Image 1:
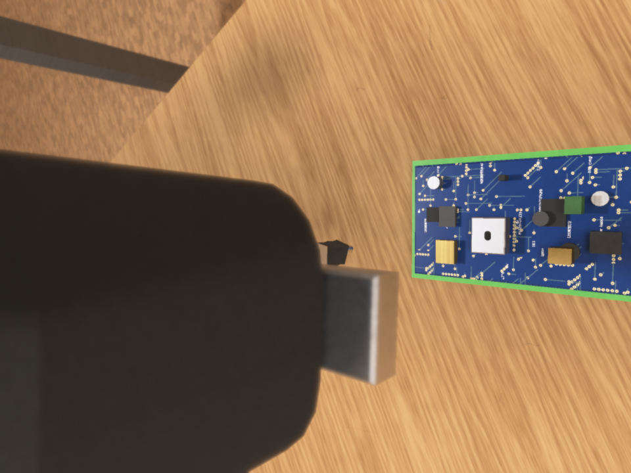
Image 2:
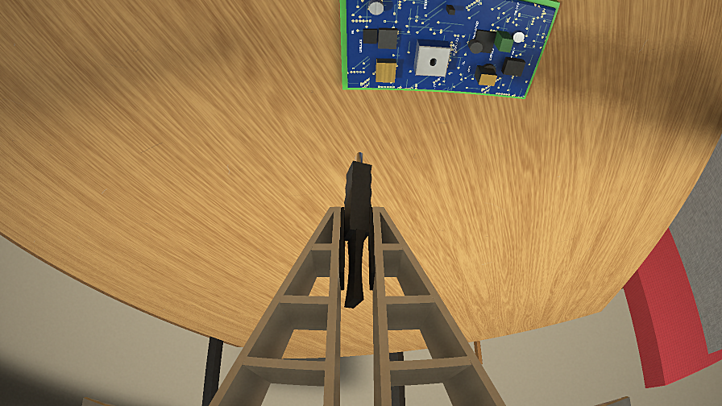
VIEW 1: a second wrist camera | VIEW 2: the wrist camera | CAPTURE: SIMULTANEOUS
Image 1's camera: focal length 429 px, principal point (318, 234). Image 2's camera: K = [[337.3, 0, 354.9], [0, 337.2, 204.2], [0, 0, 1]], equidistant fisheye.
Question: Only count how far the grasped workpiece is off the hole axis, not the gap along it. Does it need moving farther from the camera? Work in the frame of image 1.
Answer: No.

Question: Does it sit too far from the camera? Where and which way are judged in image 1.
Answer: Yes.

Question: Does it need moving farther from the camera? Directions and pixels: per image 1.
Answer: No.
